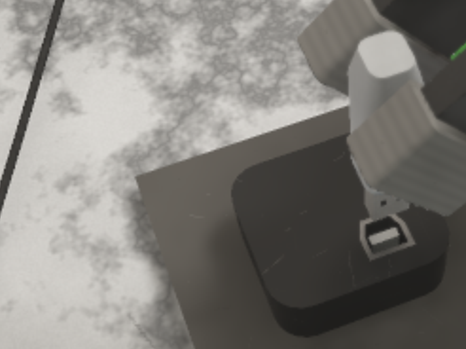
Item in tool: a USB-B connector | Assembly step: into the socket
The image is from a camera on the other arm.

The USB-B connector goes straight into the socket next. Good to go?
Yes. It's lined up and straight, so push it straight in.
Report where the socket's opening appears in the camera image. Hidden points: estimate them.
(384, 234)
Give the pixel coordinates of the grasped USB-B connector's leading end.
(384, 201)
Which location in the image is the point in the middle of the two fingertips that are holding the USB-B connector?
(373, 129)
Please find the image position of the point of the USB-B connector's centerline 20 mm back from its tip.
(385, 142)
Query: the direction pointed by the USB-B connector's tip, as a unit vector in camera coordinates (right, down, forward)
[0.02, 0.42, 0.91]
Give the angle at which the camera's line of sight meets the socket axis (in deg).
31
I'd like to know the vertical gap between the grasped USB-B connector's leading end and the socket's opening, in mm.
13.0
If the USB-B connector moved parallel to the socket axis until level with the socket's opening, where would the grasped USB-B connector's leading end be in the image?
(383, 234)
